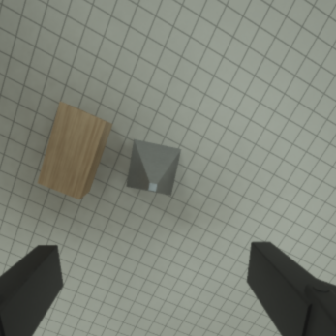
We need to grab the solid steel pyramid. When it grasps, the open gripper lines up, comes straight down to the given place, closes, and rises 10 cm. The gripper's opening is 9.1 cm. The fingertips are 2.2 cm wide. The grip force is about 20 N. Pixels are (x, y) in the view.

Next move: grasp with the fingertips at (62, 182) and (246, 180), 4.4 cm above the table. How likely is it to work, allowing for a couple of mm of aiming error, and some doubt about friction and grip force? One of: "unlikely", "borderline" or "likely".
likely
